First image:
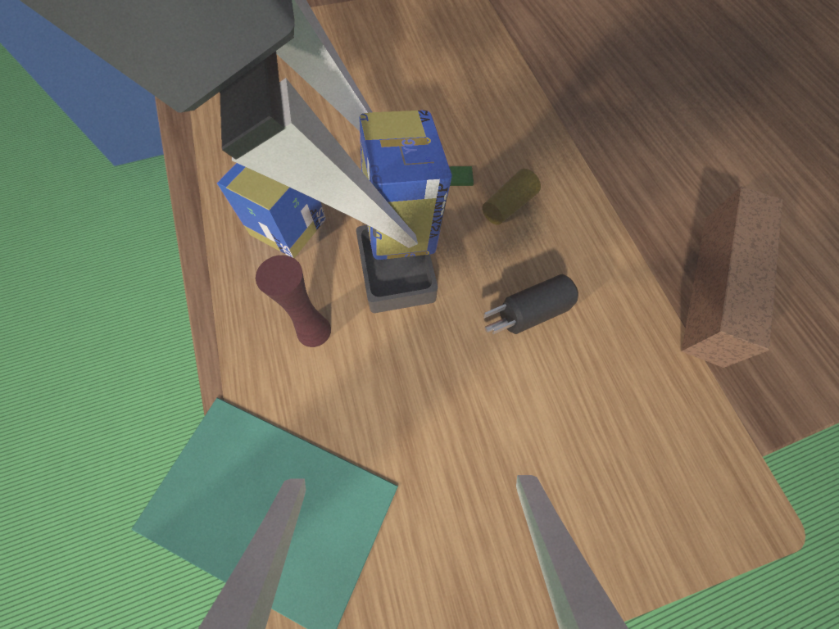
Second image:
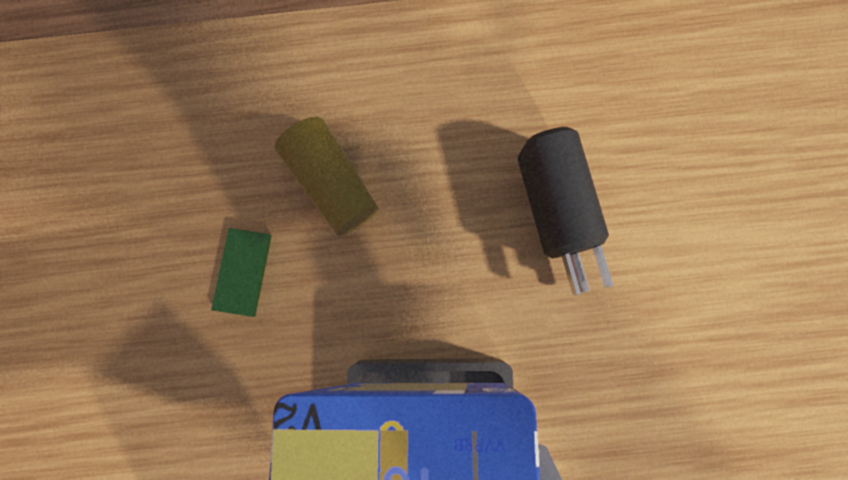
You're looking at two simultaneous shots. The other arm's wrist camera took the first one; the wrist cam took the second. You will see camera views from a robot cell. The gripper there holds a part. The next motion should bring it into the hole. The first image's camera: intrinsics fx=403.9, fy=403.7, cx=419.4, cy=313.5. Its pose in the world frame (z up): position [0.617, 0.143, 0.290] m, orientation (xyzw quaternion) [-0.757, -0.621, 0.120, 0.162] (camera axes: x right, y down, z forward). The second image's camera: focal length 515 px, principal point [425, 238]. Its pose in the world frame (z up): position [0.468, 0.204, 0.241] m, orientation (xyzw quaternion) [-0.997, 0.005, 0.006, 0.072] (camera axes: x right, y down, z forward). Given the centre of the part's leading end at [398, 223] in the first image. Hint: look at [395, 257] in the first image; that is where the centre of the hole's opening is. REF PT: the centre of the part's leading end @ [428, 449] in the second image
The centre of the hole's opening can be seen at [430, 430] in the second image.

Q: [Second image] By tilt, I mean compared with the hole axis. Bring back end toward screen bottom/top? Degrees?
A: Toward screen bottom, 5°
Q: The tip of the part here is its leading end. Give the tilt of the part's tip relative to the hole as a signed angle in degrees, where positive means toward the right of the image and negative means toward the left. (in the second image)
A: +5°
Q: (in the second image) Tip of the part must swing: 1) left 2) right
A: 1
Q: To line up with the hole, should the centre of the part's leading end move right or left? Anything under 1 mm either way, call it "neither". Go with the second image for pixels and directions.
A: neither
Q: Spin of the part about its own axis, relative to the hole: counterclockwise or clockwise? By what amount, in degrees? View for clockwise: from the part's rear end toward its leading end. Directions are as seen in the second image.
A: 0 degrees
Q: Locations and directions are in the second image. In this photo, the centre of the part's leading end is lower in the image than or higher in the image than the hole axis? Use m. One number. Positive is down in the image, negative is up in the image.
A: -0.0030
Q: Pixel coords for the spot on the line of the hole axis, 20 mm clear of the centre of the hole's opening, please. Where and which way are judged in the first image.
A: [394, 242]
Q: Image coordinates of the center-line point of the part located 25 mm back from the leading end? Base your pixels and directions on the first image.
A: [400, 194]
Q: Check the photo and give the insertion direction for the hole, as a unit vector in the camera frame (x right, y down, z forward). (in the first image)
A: [-0.02, 0.39, 0.92]
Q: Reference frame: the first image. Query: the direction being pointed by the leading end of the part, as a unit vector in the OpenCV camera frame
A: [-0.10, 0.48, 0.87]
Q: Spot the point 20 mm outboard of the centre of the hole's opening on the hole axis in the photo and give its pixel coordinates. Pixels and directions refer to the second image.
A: [430, 443]
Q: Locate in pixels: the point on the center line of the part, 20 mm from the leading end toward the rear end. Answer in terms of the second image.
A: [421, 461]
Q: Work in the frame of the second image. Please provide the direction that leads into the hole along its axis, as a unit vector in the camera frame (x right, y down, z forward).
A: [0.01, 0.14, 0.99]
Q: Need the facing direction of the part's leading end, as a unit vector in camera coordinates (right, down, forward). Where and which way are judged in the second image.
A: [0.10, 0.24, 0.97]
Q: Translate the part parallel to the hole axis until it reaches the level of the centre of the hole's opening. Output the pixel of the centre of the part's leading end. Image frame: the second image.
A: [429, 422]
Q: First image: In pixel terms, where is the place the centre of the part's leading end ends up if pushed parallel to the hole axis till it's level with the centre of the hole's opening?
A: [399, 256]
